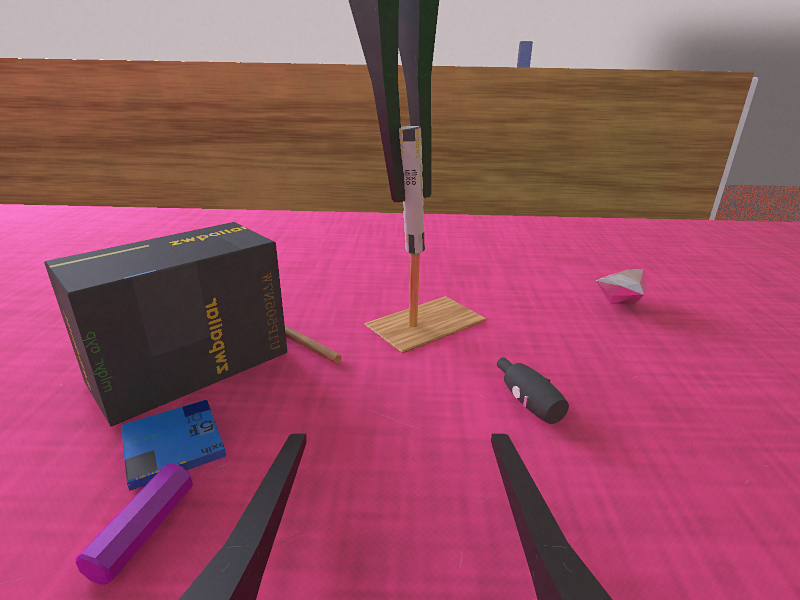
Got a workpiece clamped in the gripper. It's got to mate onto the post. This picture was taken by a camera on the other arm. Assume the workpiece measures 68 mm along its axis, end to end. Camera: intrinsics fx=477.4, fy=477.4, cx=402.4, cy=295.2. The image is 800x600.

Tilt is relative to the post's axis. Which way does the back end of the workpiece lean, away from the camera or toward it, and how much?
Toward the camera, 3 degrees.
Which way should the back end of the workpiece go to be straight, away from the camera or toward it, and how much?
Away from the camera, 3 degrees.
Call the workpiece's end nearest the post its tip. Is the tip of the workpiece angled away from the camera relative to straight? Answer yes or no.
yes
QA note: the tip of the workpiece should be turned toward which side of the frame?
Left
